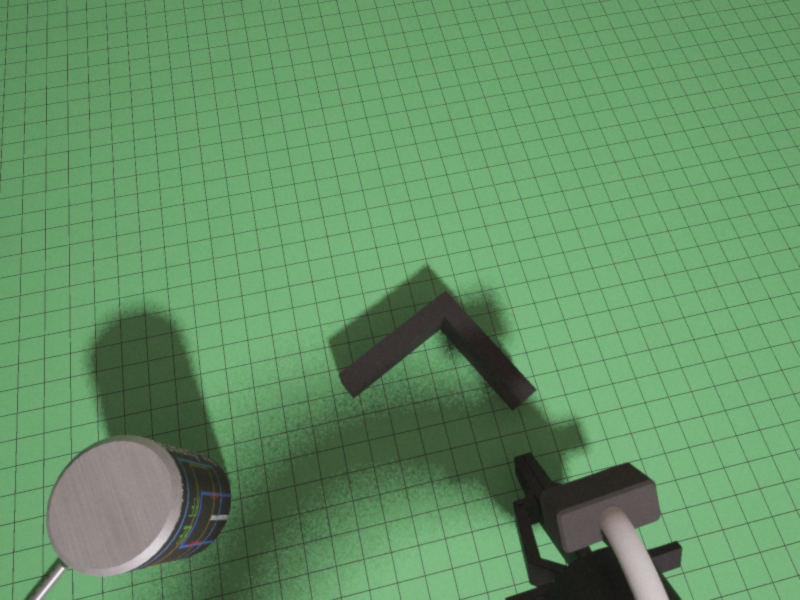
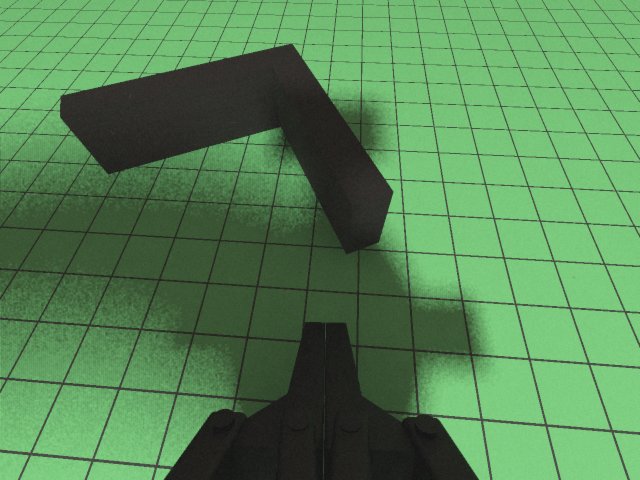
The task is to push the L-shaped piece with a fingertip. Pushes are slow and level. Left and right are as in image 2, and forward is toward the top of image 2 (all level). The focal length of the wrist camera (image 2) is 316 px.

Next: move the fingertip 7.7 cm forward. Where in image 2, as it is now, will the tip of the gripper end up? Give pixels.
[323, 175]

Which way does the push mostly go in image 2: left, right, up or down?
up

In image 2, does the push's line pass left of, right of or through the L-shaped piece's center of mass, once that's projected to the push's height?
Right of it

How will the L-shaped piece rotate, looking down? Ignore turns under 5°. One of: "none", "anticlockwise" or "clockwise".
anticlockwise
